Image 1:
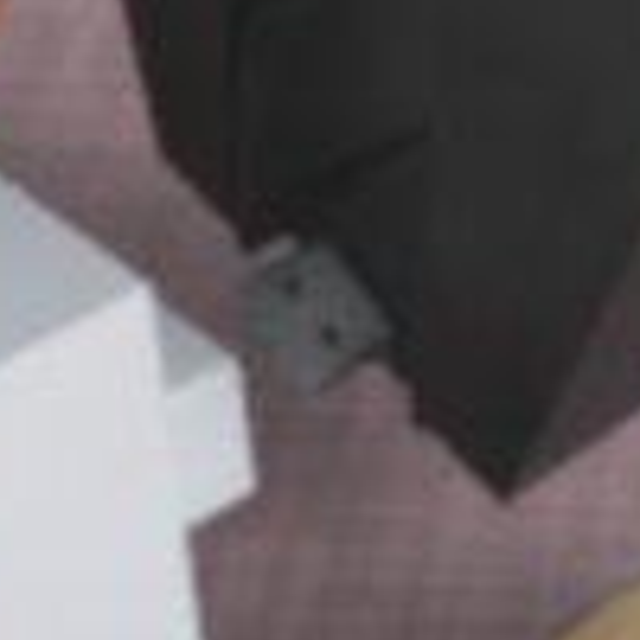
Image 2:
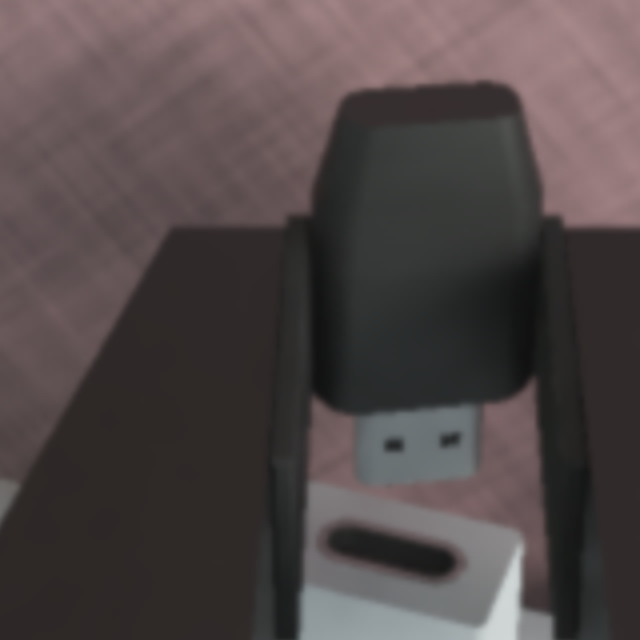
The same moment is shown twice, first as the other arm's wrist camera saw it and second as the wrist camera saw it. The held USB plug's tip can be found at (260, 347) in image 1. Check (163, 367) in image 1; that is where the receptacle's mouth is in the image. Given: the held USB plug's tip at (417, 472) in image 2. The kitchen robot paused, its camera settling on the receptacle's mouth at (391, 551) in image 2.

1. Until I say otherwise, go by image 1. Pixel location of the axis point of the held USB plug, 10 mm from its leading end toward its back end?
(397, 271)
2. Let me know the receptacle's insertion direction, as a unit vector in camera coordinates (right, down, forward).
[-0.78, 0.42, -0.46]
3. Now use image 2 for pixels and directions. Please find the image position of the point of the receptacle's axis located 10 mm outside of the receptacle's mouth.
(395, 426)
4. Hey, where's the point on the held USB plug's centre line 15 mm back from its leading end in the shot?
(424, 276)
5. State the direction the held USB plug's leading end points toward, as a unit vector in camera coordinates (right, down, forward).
[-0.03, 0.92, 0.38]
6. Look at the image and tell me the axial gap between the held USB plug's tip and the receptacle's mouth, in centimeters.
0.58
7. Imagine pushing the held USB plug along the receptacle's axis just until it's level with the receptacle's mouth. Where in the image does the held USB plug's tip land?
(414, 544)
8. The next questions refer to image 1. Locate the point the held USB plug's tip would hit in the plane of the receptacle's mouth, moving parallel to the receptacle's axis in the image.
(178, 393)
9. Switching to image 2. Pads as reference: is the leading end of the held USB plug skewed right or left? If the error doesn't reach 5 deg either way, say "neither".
neither
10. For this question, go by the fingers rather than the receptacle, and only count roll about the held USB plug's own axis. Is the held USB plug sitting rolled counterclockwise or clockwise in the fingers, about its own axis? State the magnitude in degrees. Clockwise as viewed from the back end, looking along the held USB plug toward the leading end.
10 deg counterclockwise
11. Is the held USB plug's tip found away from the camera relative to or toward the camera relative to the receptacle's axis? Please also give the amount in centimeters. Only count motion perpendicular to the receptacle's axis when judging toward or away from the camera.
0.08 cm away
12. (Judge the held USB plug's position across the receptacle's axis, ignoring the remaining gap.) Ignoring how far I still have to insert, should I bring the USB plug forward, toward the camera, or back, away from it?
I should bring it forward.
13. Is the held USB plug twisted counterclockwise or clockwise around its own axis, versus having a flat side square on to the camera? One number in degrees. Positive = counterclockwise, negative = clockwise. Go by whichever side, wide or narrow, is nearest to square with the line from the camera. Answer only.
12
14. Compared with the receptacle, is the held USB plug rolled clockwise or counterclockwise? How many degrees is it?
28 deg counterclockwise
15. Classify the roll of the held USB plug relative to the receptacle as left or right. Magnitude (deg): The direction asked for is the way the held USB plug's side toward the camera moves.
28 deg right
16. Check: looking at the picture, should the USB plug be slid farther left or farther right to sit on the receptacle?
Farther left
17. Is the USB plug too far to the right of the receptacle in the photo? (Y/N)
Y
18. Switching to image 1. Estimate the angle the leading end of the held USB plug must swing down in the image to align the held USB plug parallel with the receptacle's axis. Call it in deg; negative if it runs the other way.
0
